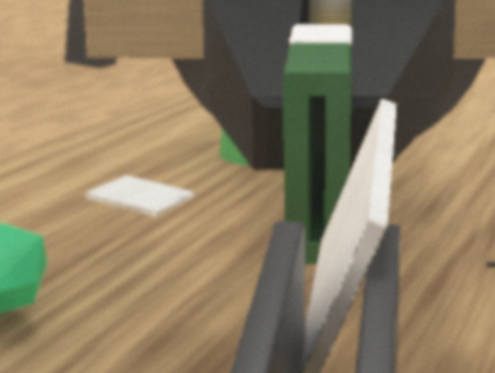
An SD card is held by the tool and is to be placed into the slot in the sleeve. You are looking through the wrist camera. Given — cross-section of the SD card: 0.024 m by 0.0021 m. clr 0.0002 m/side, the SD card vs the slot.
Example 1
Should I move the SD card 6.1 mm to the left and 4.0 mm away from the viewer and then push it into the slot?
Not yet. Swing the SD card's back end 4 degrees to the right, pivoting on its leading end. Twist it 21 degrees anticlockwise, as seen from its back end. Then make that move, and guide it straight in.

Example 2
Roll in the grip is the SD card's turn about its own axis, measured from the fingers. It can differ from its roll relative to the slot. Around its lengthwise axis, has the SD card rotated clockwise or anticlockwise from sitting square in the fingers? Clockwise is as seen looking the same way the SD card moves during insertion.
Clockwise

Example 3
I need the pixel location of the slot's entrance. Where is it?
(317, 170)

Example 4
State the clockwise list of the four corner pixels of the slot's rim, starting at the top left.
(308, 96), (325, 96), (324, 242), (309, 242)

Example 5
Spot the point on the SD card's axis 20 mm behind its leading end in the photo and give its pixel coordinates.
(346, 251)

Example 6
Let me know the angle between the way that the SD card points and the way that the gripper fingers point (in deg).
0

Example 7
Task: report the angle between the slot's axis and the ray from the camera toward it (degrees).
27

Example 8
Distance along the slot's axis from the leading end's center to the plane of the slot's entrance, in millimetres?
8.2 mm

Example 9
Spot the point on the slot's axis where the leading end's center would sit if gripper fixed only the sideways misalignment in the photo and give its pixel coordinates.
(314, 197)

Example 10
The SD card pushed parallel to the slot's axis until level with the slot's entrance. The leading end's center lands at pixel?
(358, 147)

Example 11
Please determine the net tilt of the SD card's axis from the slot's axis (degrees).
5
